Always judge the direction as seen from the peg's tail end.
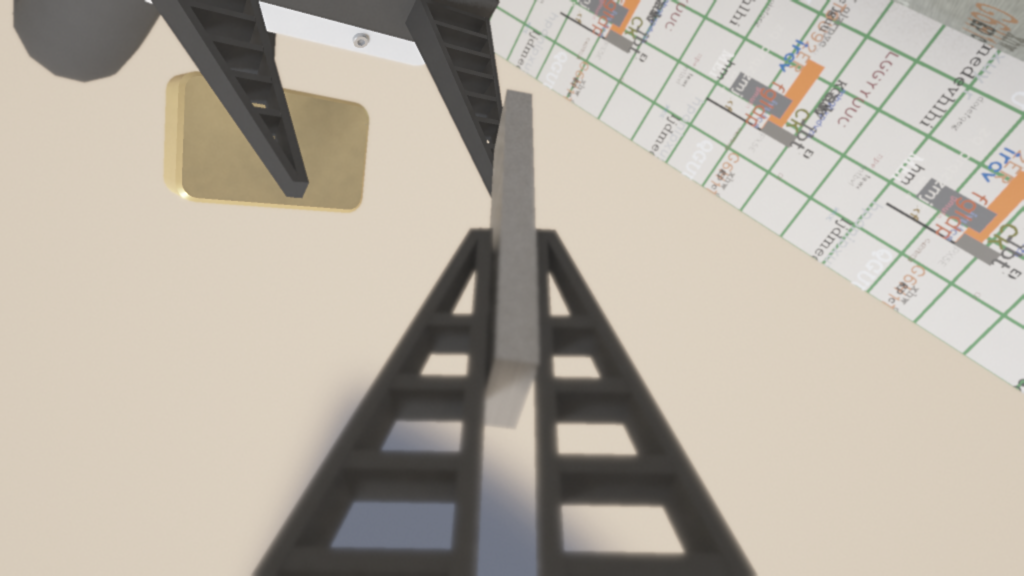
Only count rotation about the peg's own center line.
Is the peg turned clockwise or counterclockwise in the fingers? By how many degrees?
10.4° clockwise
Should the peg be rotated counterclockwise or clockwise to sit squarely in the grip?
Counterclockwise
